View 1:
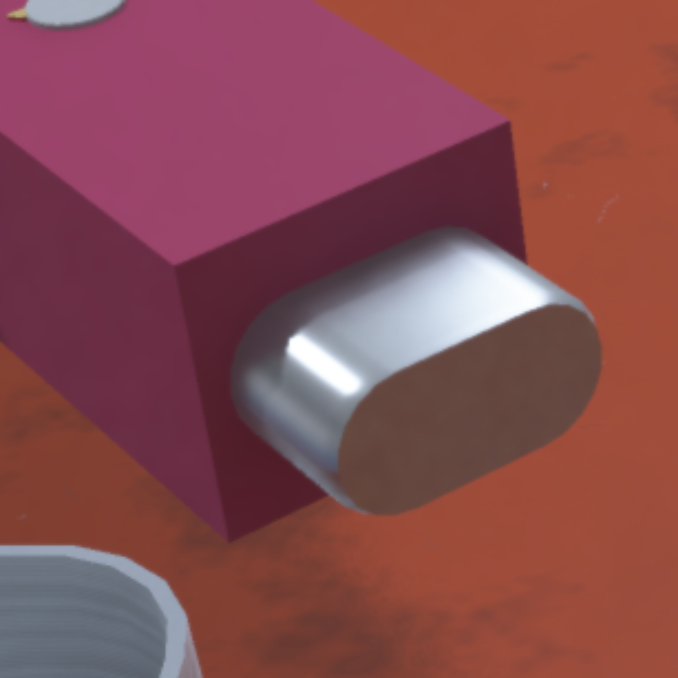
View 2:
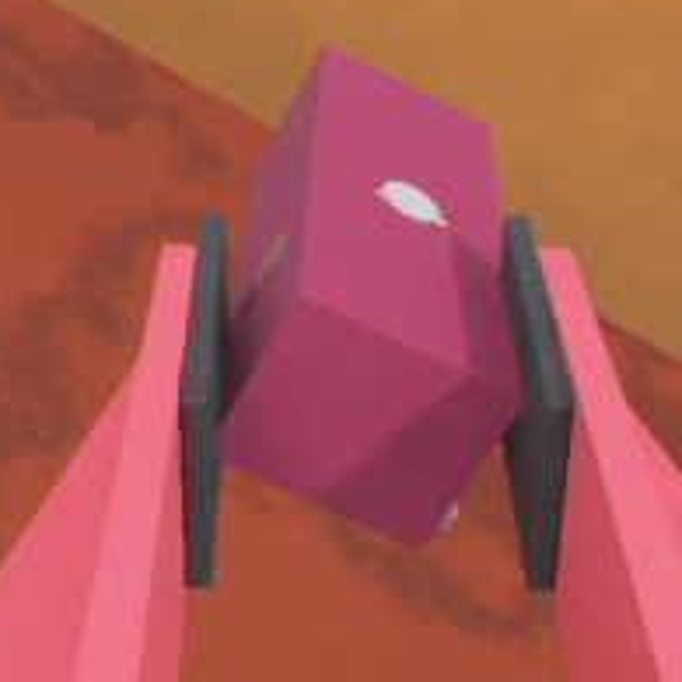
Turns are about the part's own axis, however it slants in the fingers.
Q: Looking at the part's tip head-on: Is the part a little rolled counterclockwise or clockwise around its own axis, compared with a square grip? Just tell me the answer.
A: Counterclockwise

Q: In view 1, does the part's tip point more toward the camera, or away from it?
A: Toward

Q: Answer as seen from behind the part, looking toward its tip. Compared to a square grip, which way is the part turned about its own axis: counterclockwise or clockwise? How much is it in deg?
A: Clockwise, 26°

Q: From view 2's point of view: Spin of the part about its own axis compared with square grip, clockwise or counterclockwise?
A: Clockwise
